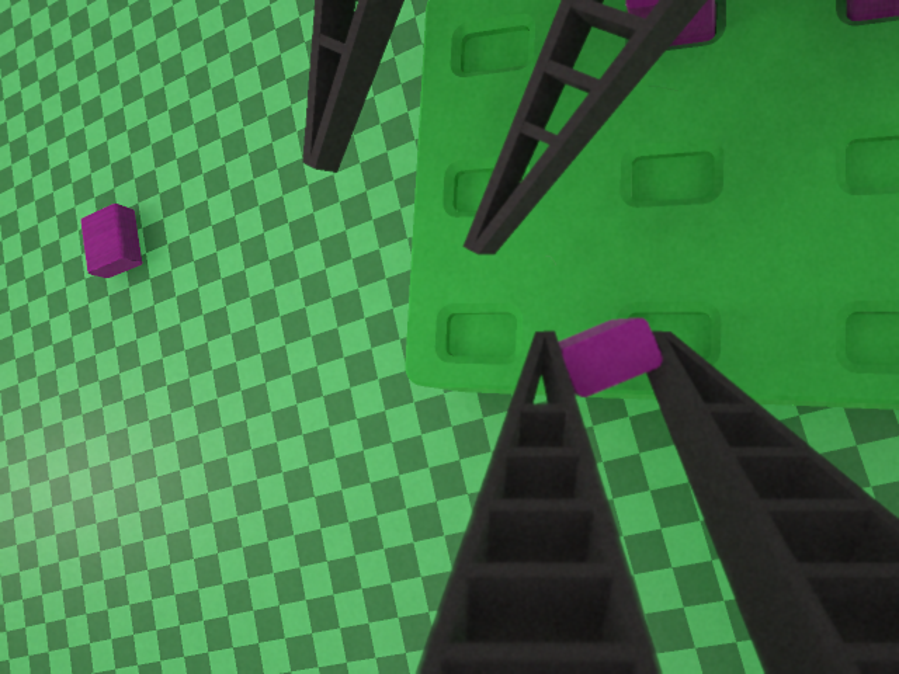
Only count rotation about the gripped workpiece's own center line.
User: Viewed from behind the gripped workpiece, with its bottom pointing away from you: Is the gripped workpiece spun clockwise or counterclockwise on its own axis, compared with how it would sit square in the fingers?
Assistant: Counterclockwise
